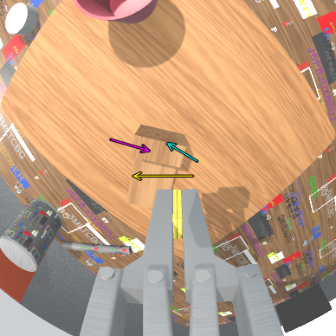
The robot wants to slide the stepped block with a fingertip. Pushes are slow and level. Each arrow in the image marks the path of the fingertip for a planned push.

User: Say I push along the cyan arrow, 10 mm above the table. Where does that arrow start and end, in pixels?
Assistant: From [197, 161] to [167, 143]

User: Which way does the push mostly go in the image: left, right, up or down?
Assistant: left

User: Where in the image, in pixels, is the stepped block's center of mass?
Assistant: [155, 161]

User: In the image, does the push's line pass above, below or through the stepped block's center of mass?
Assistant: Above it

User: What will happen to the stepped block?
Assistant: It slides, and turns counterclockwise by about 30° (seen from above).
